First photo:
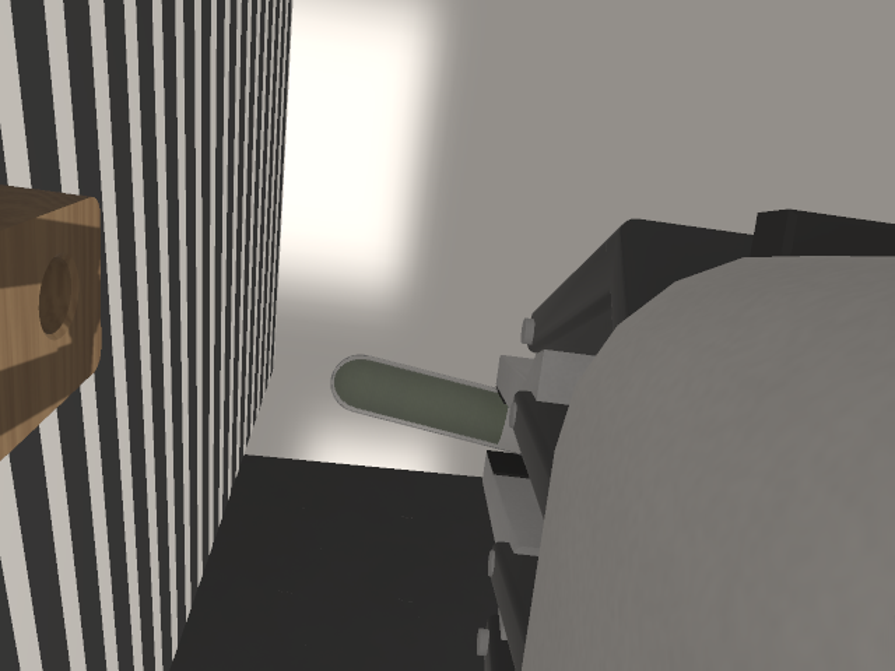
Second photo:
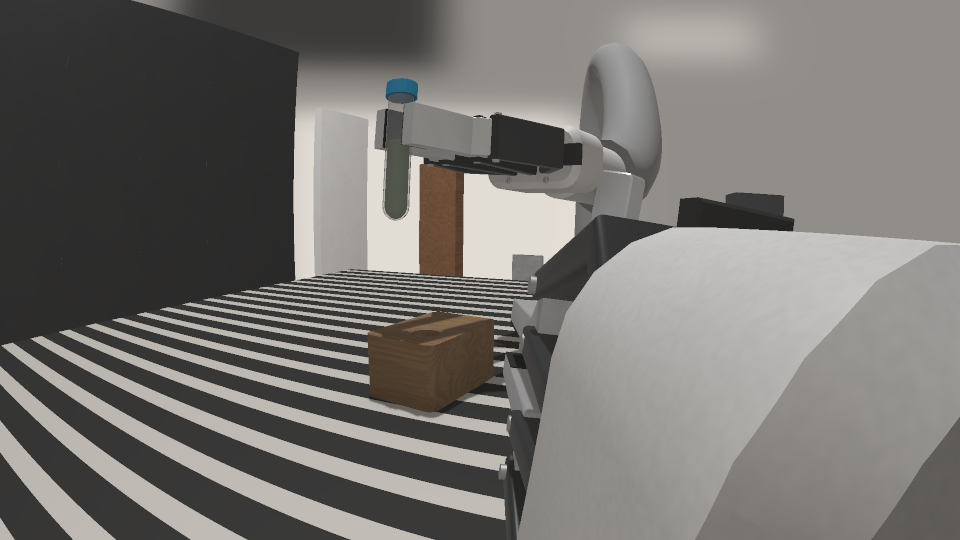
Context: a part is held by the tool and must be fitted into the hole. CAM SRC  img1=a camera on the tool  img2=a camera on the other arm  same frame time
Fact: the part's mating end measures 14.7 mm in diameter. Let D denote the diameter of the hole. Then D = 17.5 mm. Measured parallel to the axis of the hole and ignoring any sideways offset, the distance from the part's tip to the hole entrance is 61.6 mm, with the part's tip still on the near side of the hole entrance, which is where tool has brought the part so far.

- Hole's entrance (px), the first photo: [60, 296]
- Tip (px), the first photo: [332, 376]
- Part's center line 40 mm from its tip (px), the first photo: [486, 415]
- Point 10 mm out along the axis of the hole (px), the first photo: [106, 301]
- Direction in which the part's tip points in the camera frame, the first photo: [-0.97, -0.25, 0.01]
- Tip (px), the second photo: [395, 220]
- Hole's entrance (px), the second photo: [426, 331]
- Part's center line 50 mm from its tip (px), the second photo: [399, 132]
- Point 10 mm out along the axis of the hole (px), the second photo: [425, 314]
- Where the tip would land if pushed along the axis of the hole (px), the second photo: [396, 330]
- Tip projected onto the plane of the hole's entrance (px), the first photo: [74, 347]
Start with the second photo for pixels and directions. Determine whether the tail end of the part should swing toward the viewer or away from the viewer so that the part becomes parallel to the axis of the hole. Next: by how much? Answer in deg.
Toward, 10 degrees
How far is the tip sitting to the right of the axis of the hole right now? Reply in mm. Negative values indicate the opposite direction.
-16.4
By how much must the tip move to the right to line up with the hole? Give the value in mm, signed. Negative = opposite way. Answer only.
16.4
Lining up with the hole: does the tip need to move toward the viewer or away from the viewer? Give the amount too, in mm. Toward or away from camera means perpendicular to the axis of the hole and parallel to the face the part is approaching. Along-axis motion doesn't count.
Toward, 3.6 mm
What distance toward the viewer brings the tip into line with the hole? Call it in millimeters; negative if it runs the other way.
3.6
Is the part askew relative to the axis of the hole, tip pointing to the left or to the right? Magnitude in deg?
Left, 2 degrees
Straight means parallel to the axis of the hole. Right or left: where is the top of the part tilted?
right
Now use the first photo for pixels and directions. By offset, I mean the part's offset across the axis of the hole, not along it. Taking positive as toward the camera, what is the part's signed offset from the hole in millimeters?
-12.2 mm
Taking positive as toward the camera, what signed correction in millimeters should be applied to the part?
+12.2 mm
